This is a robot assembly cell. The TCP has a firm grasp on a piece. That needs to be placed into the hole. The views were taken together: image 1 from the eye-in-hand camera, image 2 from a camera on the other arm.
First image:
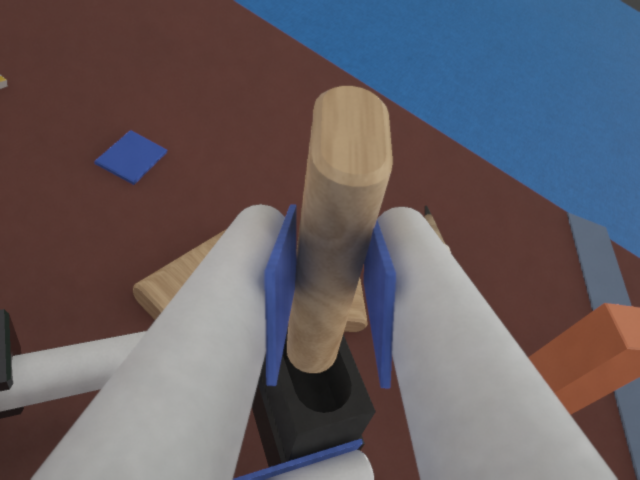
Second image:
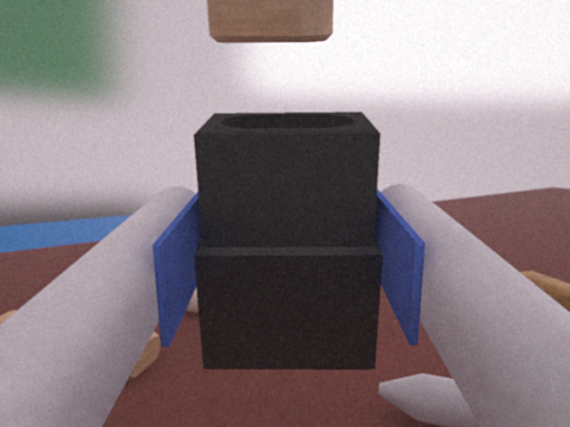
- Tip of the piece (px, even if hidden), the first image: (312, 331)
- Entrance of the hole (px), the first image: (316, 365)
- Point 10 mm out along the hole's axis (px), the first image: (321, 348)
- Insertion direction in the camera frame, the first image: [-0.15, 0.61, 0.78]
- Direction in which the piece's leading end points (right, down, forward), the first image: [-0.11, 0.61, 0.78]
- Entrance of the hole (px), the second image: (287, 120)
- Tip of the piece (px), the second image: (270, 41)
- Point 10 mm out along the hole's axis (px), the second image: (286, 66)
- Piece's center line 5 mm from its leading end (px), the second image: (269, 10)
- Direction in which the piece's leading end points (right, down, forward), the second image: [0.02, 0.92, 0.39]
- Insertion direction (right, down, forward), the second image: [0.01, 0.93, 0.36]
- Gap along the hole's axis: 14.4 mm
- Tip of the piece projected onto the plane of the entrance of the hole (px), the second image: (272, 122)
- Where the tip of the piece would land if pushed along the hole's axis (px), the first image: (305, 357)
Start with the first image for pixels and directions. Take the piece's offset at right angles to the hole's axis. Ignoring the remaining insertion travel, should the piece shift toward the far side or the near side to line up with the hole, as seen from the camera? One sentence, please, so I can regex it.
It should shift toward the near side.
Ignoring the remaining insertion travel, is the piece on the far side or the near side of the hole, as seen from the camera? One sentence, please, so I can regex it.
It is on the far side.
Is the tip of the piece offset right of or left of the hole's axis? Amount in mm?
Left, 3.4 mm
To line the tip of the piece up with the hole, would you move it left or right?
Right
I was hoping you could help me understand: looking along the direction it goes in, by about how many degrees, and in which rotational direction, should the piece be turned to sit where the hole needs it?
21° counterclockwise
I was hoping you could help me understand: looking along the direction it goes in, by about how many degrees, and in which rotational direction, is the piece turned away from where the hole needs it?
21° clockwise
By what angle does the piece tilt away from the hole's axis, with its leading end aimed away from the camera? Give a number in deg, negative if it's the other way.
1
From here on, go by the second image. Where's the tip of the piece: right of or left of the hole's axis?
Left
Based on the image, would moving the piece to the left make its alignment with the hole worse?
Yes
